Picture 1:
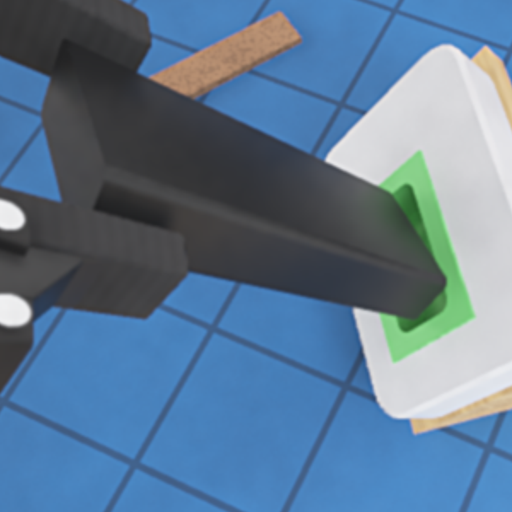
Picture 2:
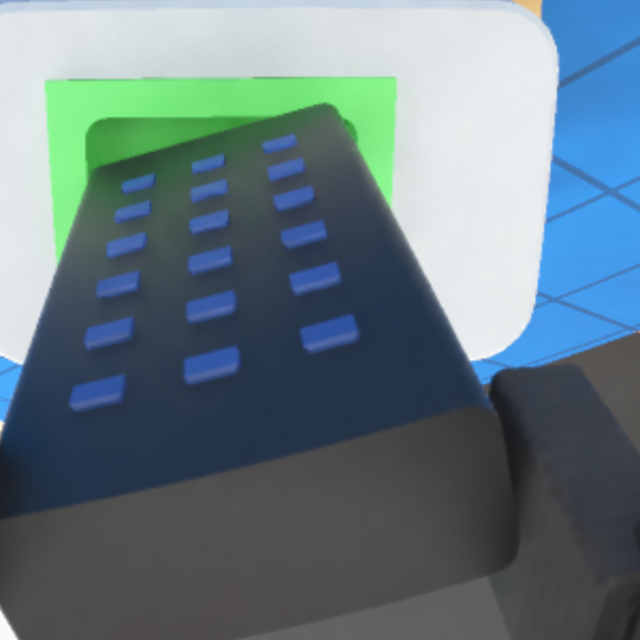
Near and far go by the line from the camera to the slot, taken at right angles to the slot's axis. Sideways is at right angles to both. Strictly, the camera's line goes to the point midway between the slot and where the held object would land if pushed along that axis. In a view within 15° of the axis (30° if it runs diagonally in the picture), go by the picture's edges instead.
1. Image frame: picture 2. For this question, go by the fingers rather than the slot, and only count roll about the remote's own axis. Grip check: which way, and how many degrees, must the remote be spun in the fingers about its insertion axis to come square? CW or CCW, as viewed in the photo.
CW 16°

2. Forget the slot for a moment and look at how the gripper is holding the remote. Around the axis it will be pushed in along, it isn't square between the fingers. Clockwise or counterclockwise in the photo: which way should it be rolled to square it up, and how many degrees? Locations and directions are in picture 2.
clockwise, 16 degrees

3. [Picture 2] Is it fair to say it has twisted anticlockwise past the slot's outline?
Yes

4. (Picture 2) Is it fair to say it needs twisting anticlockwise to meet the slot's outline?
No

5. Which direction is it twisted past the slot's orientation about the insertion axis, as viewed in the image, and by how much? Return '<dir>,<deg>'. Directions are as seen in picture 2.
counterclockwise,16
